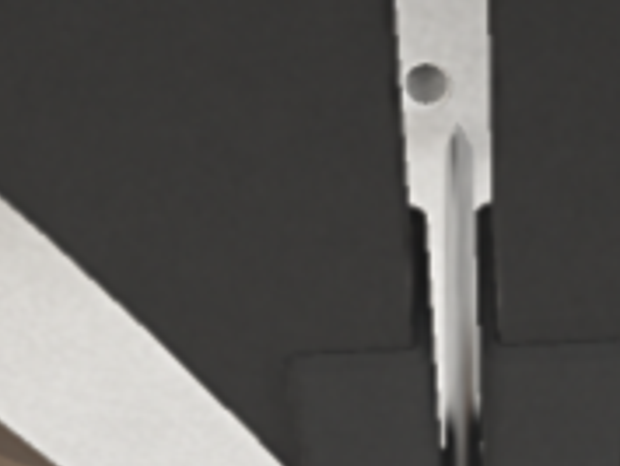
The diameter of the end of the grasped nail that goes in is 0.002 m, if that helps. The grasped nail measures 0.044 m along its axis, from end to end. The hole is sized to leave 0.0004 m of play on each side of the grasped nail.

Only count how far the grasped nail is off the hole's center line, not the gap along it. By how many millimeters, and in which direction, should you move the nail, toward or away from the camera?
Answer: 2.5 mm toward the camera
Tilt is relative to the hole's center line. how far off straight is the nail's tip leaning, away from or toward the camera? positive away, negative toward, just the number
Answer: -7°
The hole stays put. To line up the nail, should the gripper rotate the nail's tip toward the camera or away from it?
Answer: Rotate the tip 7° away from the camera.
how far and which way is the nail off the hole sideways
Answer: 2.0 mm right
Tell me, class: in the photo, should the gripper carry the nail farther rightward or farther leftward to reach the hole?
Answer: It should carry it farther leftward.
